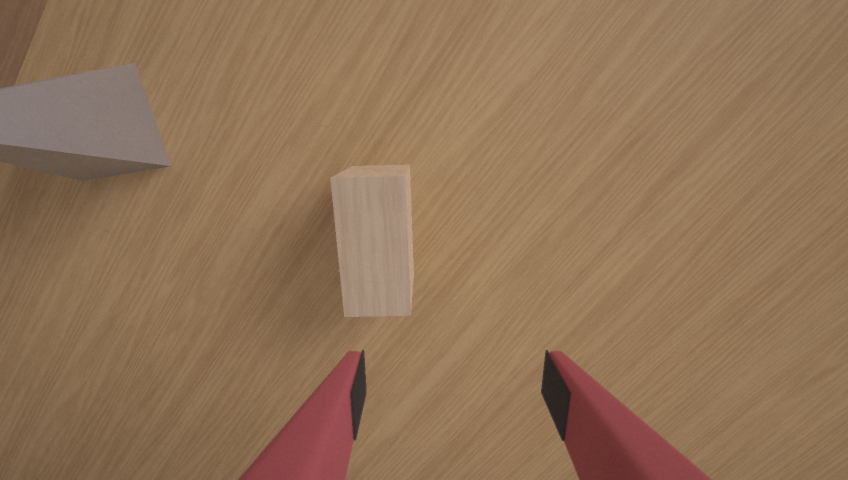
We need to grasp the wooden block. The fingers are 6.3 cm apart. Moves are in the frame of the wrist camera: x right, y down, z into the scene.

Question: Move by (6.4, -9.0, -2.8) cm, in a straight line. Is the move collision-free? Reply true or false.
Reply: true

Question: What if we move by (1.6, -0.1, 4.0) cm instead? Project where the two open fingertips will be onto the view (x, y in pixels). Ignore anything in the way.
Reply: (413, 339) and (549, 339)
